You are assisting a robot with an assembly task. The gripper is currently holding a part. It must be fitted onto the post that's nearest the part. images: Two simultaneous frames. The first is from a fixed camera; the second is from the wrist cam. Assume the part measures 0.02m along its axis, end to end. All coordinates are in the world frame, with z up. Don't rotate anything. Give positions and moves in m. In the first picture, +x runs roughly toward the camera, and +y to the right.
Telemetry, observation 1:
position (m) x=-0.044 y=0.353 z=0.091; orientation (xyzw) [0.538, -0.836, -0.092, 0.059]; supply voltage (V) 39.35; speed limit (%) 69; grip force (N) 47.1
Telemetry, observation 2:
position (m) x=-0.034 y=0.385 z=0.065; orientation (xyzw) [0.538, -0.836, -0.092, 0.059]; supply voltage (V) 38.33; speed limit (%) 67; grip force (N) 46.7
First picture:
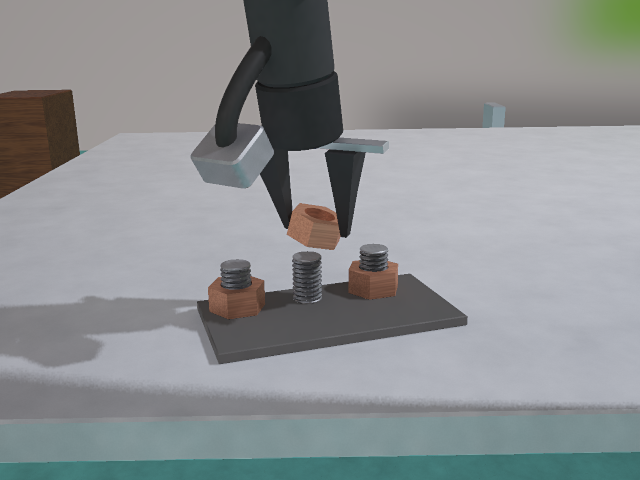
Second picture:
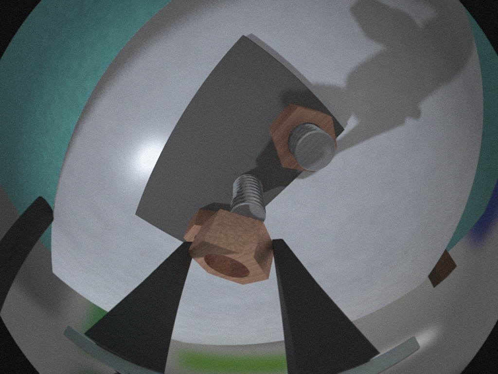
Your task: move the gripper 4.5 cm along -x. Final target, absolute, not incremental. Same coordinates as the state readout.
x=-0.079 y=0.385 z=0.065
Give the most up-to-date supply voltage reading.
38.33 V
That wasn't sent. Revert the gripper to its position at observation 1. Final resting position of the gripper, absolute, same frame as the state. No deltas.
x=-0.044 y=0.353 z=0.091
